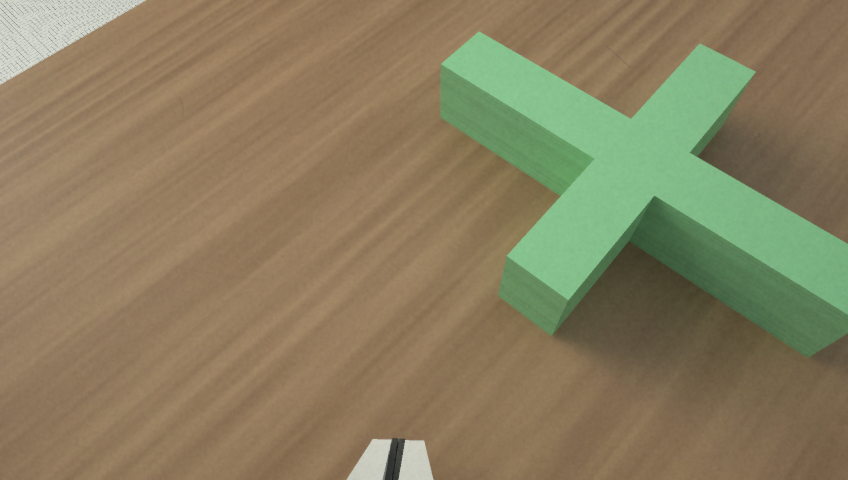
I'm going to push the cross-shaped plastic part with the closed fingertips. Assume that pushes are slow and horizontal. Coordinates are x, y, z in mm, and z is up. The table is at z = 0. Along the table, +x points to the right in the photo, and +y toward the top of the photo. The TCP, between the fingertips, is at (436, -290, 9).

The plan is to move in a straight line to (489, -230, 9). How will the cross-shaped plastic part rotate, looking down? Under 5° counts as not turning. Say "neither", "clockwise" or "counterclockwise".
neither

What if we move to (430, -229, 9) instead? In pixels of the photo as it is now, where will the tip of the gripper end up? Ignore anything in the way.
(383, 240)
